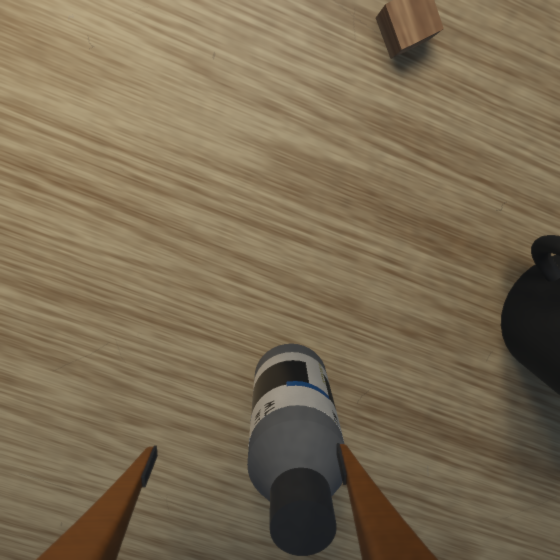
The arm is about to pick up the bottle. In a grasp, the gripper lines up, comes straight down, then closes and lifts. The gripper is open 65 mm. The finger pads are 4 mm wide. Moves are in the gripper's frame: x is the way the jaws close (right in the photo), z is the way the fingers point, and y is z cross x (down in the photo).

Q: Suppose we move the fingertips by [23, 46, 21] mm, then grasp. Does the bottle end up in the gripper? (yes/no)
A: yes

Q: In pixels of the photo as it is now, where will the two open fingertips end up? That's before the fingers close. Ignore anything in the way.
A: [229, 512] and [378, 510]

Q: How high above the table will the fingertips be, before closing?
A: 130 mm
